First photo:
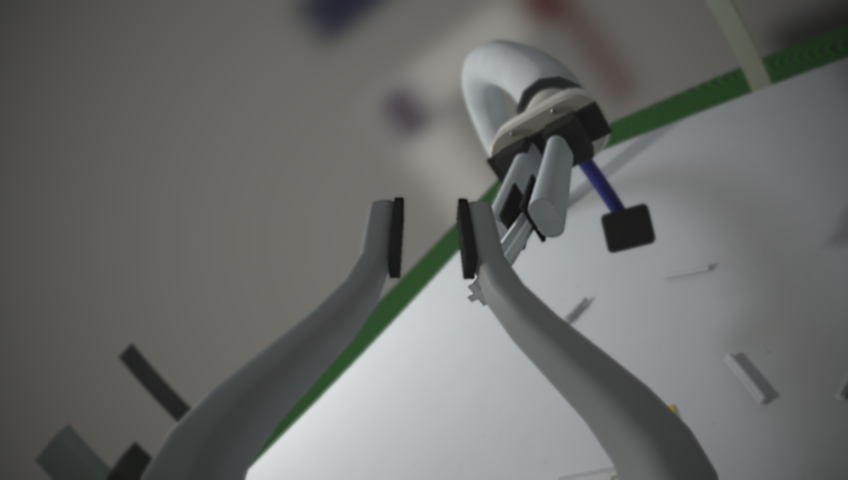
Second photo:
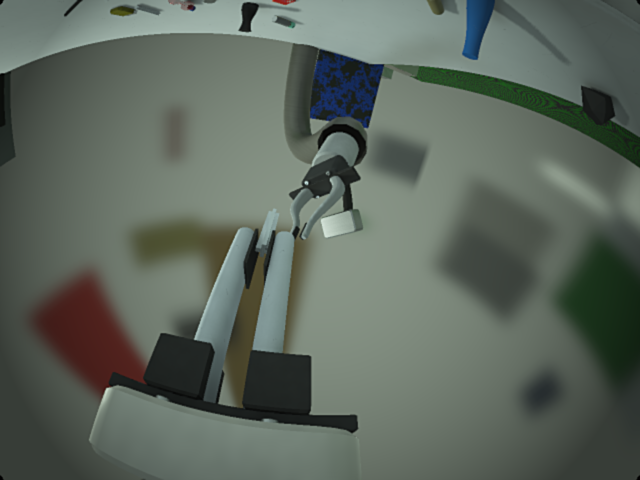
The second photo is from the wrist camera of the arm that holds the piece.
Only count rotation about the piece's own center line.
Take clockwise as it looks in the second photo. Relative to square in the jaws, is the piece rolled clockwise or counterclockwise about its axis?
clockwise

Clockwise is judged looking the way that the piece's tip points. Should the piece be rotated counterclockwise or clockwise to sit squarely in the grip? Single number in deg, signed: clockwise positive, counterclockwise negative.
-10

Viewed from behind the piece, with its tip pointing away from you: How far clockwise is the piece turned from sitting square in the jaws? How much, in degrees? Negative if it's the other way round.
10

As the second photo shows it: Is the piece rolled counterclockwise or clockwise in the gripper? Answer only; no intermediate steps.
clockwise
